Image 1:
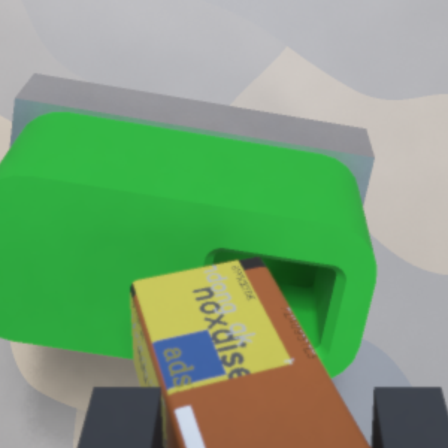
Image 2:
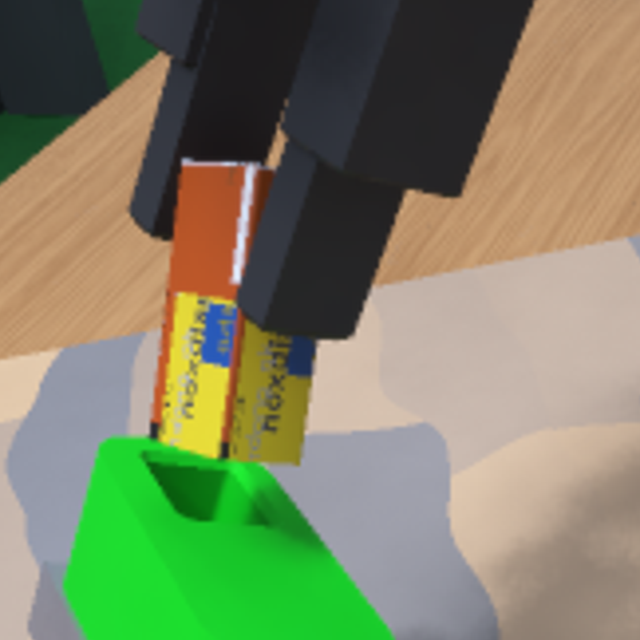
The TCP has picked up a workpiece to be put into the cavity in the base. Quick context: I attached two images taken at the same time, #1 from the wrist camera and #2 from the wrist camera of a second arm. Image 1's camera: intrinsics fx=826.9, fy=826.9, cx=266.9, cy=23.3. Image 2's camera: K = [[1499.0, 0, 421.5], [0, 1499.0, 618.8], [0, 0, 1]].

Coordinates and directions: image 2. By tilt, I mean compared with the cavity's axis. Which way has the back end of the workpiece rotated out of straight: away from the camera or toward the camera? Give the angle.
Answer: Away from the camera, 17°
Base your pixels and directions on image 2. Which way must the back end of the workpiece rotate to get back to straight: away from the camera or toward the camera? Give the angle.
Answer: Toward the camera, 17°
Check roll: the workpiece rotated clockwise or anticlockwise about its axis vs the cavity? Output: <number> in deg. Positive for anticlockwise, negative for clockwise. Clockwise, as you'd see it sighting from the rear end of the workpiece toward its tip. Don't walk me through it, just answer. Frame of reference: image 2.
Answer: 10
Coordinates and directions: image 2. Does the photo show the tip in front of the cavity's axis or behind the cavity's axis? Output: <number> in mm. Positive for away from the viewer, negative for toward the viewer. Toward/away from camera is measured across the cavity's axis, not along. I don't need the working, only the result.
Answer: -17
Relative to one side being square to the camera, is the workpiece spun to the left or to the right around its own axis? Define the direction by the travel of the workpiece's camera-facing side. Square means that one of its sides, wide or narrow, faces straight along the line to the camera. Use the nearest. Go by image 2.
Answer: Right
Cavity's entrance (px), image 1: [268, 306]
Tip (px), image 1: [198, 312]
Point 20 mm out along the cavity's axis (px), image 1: [268, 368]
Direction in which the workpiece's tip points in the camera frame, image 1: [-0.33, -0.31, 0.89]
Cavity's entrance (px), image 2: [211, 487]
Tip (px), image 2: [223, 451]
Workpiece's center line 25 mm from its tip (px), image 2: [240, 328]
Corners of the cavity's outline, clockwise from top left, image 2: [146, 453], [234, 463], [277, 523], [186, 515]
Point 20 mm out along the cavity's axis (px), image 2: [236, 405]
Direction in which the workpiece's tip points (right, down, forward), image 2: [-0.15, 0.97, 0.19]
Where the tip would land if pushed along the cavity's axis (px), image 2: [203, 520]
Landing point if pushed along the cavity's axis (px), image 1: [204, 266]
